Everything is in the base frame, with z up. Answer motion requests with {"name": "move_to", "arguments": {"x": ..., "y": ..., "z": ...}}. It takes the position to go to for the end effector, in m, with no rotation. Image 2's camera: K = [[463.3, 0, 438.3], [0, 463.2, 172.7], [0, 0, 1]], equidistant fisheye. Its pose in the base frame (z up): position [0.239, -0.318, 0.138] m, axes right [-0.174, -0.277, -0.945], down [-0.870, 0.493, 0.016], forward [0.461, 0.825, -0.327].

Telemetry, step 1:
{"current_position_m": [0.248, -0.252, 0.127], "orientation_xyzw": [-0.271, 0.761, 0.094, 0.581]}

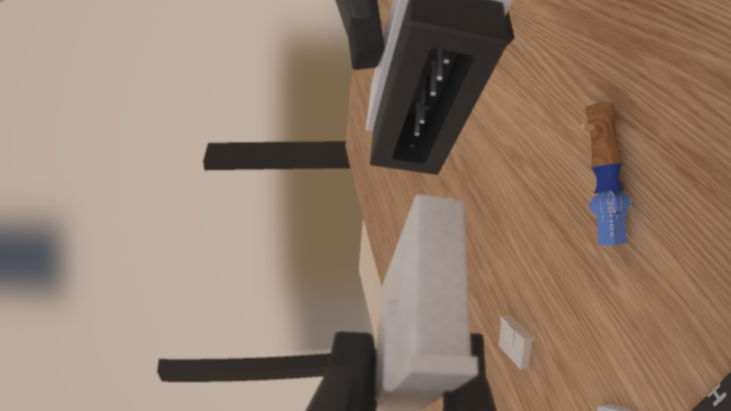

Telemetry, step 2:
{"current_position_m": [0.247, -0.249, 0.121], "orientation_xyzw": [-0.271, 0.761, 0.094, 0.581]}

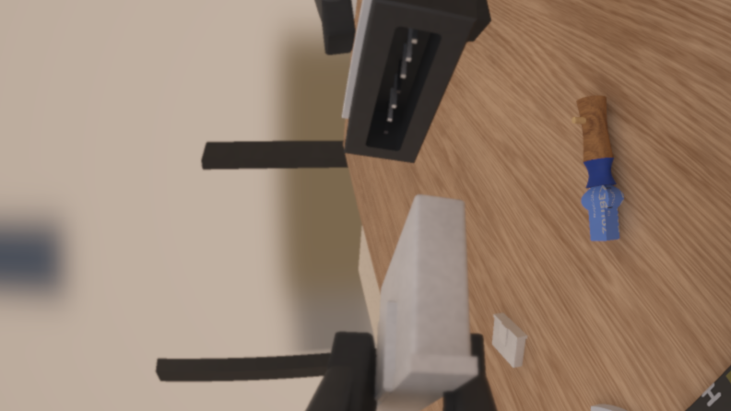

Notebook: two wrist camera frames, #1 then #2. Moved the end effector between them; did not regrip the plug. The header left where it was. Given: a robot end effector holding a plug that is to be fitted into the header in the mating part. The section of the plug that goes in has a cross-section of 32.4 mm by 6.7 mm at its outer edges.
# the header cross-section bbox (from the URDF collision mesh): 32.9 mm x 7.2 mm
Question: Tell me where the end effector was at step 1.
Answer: [0.248, -0.252, 0.127]

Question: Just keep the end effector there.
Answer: {"name": "move_to", "arguments": {"x": 0.247, "y": -0.249, "z": 0.121}}
